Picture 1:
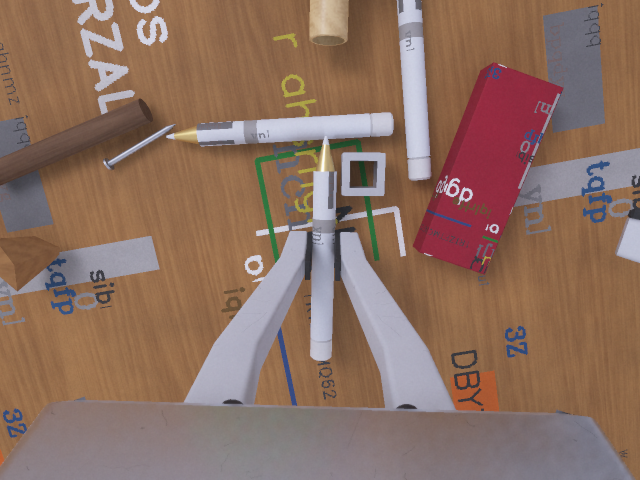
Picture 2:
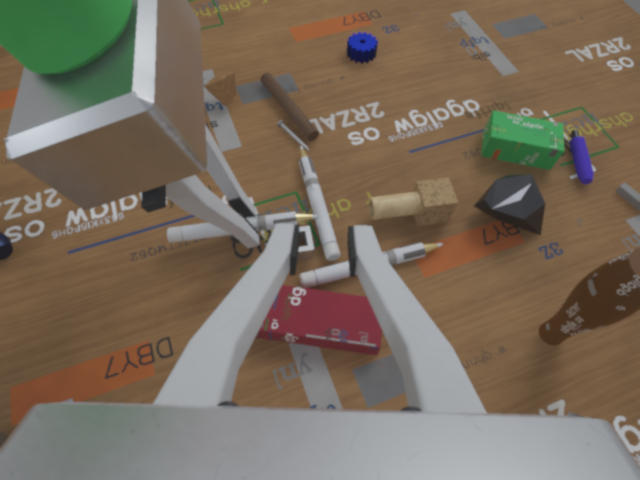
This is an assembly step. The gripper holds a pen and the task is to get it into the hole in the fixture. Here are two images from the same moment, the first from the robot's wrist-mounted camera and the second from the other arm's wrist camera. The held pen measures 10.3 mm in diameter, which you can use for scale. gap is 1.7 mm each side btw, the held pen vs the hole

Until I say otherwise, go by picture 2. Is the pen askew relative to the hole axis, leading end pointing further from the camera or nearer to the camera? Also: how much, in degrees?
0°
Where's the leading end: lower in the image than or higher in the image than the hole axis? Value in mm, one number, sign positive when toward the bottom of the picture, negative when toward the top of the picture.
+0.3
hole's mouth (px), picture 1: (328,40)
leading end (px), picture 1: (326,135)
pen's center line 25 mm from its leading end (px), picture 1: (324,193)
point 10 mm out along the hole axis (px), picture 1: (327,65)
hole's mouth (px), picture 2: (371,208)
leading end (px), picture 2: (317,216)
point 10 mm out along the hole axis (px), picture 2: (357,210)
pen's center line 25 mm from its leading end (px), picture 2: (282,220)
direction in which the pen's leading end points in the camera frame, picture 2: [0.99, -0.13, 0.10]
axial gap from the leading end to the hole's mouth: 39.1 mm
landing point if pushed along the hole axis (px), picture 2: (371,209)
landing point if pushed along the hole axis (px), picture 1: (328,41)
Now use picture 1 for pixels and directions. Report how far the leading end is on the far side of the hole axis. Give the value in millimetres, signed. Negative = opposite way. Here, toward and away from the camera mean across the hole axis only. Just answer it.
+0.5
